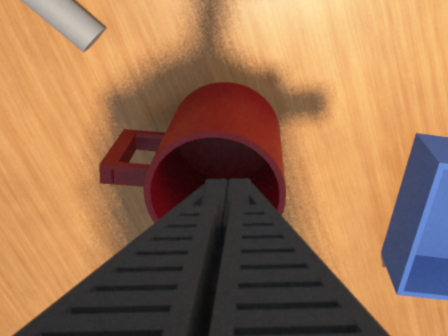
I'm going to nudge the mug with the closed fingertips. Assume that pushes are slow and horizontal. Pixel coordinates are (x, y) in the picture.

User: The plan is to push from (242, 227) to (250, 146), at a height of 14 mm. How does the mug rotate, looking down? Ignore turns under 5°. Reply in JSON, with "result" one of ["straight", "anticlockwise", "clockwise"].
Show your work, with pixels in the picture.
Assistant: In the picture, it goes mostly up.
The center of mass is at (212, 155). Projected to the push's height, it's at (215, 141).
The push's line passes right of the center of mass.
Pushing up, right of the center of mass, turns it counterclockwise.
Answer: {"result": "anticlockwise"}
